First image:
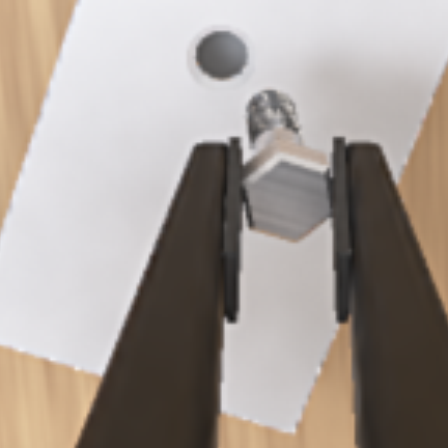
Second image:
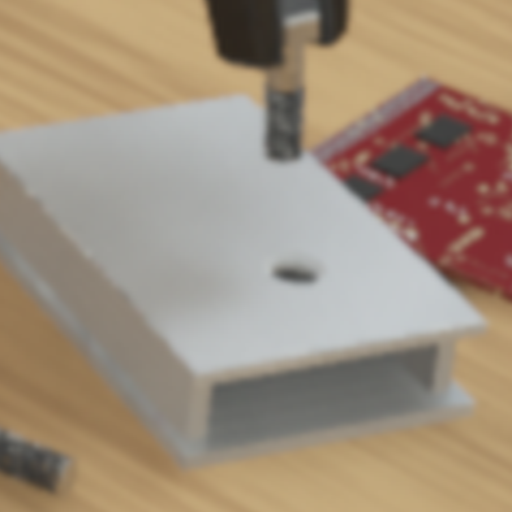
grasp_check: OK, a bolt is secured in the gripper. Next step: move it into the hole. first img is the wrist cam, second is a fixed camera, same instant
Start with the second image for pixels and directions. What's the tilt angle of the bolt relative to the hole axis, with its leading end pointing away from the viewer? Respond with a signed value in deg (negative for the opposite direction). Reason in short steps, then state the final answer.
If it were straight, the bolt would be seen about 61° from end-on
It's seen about 62° from end-on
Its back end leans 62 - 61 = 1° away from the viewer, so its leading end points toward the viewer
=> -1
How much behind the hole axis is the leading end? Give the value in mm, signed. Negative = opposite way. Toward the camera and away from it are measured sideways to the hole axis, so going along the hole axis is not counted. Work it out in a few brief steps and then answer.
The second image: leading end at (283, 154), hole at (295, 267)
The first image: leading end at (269, 111), hole at (221, 58)
Let g be the gap along the axis, d the offset away from the second image's camera, and s the offset to the right in the second image
s ≈ -3.7 mm
In the second image it looks 15.5 mm out along the axis: 0.87 g + 0.5 d = 15.5
In the first image it looks 5.7 mm across the axis (right is positive): -0.8 d - 0.6 s = 5.7
Solving: g = 20.3 mm, d = -4.4 mm
=> -4.4
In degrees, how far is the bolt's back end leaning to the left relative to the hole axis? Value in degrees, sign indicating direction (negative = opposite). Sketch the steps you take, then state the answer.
Leading end at (283, 154)
20 mm back along its center line: (285, 27)
If it were straight, that would be at (299, 29)
The difference has a component of 14.9 px to the left
At about 7.2 px/mm, that's 14.9 / 7.2 = 2.1 mm
Its back end leans asin(2.1 / 20) = 6° that way, so its leading end points to the right
=> 6
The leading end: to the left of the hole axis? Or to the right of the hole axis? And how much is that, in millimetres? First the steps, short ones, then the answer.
Leading end at (283, 154), hole at (295, 267)
Gap along the axis ≈ 20.3 mm
Pushed straight in, it lands at (267, 278)
Its miss has a component of 26.2 px to the left
Scale that way ≈ 7.0 px/mm
Offset = 26.2 / 7.0 = 3.7 mm
=> Left, 3.7 mm
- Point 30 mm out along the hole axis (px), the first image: (220, 134)
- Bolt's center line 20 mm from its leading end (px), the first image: (285, 185)
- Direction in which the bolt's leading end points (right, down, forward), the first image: [-0.09, -0.42, 0.90]
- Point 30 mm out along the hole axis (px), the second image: (319, 84)
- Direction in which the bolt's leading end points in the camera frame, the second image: [0.05, 0.93, 0.36]
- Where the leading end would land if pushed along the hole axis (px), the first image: (265, 62)
